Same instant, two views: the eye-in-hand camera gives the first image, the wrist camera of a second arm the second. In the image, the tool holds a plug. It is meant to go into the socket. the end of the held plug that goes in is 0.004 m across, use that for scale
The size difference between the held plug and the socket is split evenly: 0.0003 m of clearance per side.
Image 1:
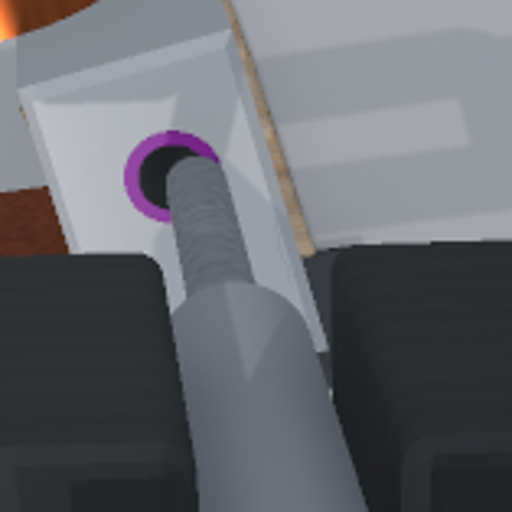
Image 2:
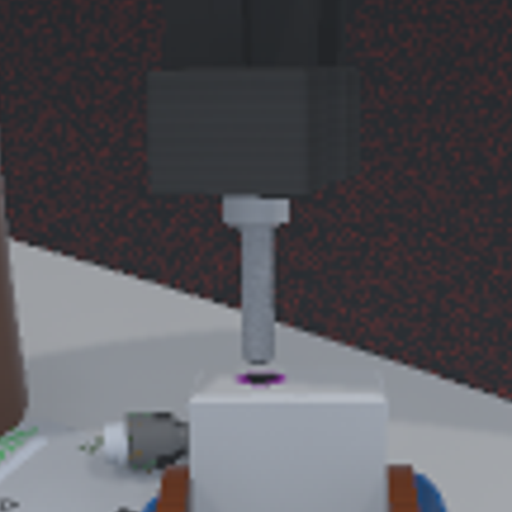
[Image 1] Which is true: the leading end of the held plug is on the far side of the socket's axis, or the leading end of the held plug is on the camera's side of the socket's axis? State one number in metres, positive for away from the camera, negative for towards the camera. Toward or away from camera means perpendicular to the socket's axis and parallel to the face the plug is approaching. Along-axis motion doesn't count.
-0.0005
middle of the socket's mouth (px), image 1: (173, 177)
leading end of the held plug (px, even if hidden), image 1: (195, 180)
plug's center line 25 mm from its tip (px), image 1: (257, 443)
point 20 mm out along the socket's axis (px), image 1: (212, 369)
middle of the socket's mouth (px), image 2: (261, 378)
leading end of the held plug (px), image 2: (258, 361)
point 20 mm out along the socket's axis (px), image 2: (259, 221)
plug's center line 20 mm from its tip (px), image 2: (256, 205)
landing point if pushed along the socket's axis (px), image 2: (258, 376)
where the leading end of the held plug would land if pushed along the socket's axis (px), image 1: (192, 166)
